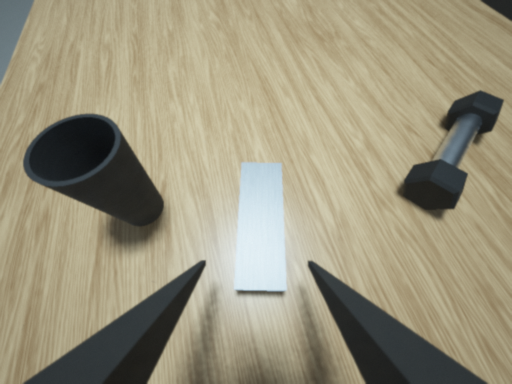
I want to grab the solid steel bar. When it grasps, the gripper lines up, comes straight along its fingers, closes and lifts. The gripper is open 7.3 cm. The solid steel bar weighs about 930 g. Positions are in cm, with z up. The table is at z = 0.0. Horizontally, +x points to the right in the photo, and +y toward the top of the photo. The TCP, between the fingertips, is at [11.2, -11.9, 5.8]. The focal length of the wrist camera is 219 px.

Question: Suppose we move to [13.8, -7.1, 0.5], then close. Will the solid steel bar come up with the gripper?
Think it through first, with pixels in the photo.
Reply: Open fingertips: [246, 222] and [316, 223]
Their height above the table: 0.5 cm
Way in: a finger hits the solid steel bar at [245, 228].
Answer: No.
